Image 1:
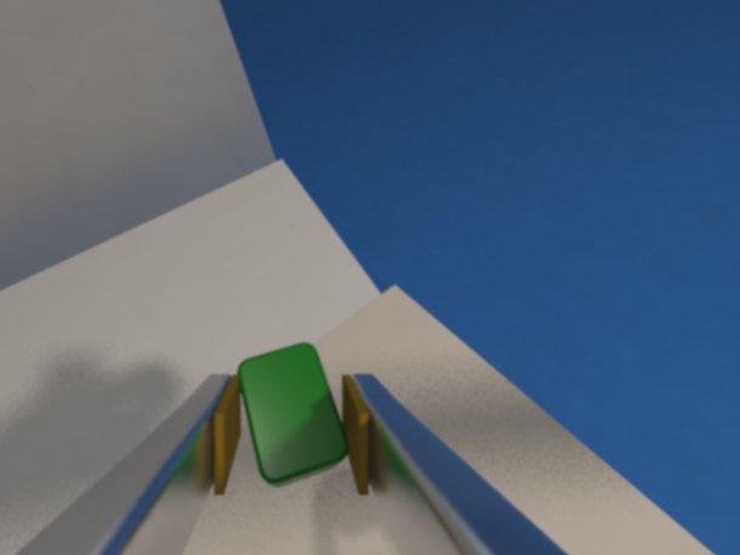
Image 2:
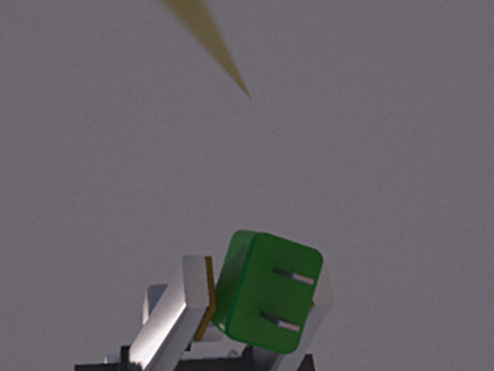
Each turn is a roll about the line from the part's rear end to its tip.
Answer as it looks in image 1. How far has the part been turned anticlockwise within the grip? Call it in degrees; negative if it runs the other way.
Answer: 17

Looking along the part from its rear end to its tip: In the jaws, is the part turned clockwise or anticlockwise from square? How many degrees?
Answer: anticlockwise, 17°

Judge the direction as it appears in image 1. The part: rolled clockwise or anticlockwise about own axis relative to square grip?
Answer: anticlockwise

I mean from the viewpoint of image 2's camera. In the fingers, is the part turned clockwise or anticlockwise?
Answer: clockwise
